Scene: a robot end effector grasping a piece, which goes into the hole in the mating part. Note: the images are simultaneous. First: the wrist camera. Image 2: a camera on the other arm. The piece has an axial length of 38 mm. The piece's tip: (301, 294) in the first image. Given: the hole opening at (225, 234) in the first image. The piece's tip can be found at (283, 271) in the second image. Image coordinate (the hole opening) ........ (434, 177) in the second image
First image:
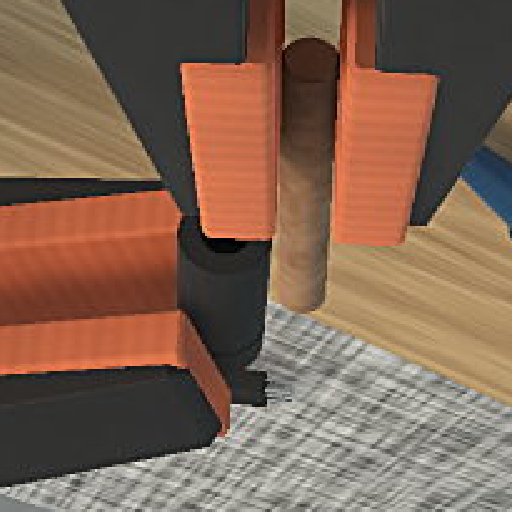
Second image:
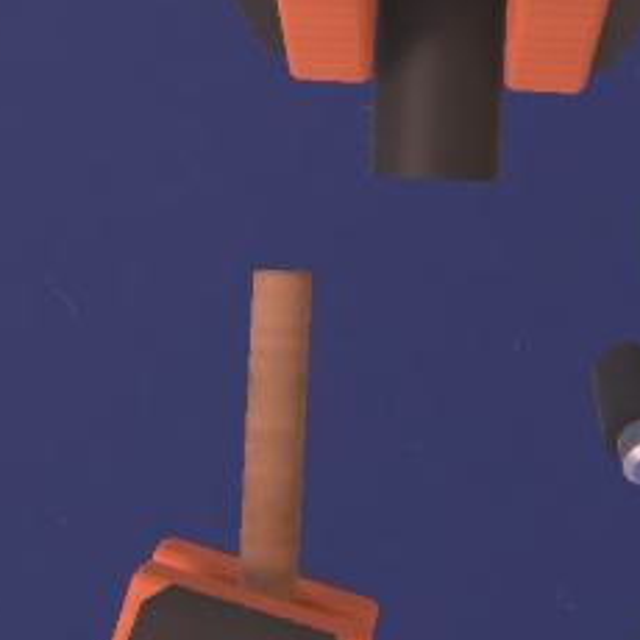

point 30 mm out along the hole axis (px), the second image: (417, 536)
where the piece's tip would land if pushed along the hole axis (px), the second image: (287, 168)
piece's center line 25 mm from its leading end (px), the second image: (269, 558)
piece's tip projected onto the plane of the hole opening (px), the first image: (296, 338)
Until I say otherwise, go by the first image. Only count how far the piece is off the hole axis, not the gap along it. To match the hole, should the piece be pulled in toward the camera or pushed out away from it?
Pushed out
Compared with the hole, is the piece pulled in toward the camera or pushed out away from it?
Pulled in
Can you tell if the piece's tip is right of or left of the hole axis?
right
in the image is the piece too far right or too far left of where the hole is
too far right
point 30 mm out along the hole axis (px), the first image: (233, 60)
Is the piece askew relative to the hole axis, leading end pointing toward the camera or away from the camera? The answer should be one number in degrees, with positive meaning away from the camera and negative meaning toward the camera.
0
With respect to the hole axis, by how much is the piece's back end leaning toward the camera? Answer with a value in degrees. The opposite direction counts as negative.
0
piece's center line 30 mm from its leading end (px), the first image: (308, 115)
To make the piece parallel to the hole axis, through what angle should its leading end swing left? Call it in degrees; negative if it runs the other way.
3
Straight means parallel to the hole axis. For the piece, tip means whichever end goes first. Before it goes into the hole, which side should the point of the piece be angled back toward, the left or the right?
It should be angled back toward the left.
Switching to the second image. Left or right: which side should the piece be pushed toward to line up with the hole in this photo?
right
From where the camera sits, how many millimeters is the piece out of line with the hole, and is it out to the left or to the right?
12.4 mm, to the left
